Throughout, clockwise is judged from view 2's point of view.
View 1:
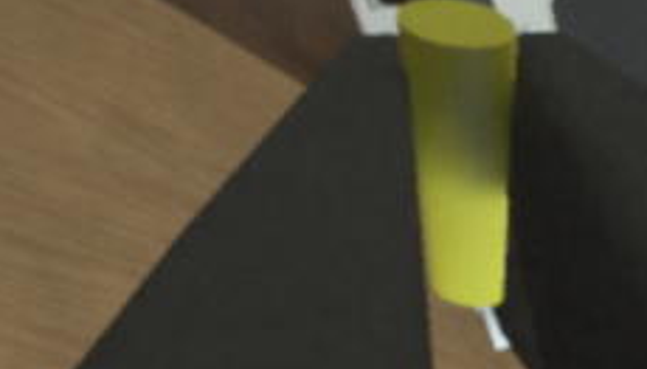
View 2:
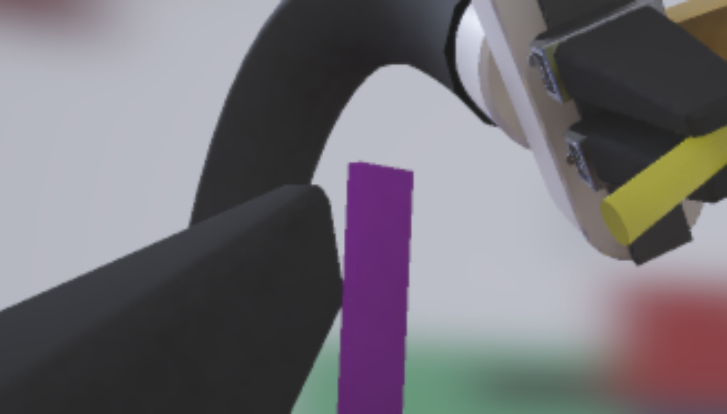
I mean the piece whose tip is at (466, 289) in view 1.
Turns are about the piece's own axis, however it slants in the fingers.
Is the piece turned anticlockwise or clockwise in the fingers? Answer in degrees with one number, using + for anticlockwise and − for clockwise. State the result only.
15
